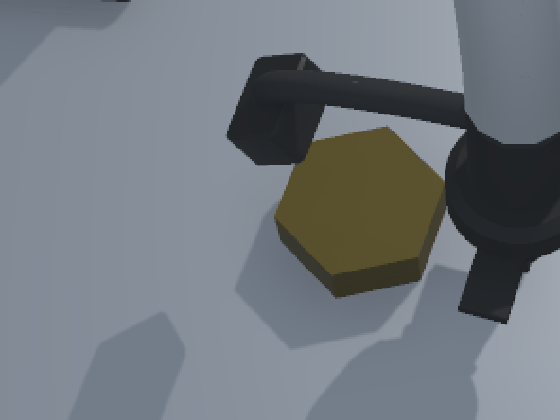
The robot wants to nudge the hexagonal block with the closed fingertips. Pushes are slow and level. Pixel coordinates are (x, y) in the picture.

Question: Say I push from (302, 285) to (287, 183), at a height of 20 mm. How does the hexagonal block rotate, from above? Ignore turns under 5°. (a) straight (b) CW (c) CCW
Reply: b
